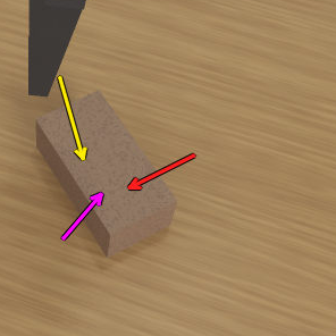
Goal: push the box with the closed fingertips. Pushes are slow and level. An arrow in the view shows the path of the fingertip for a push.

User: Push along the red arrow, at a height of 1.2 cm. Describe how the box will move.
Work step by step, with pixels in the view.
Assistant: The push goes from [193, 155] to [129, 187].
In the view, it goes mostly left.
The center of mass is at [103, 172].
The push's line passes below the center of mass.
Pushing left, below the center of mass, turns it clockwise.
Answer: It slides, and turns clockwise by about 20° (seen from above).
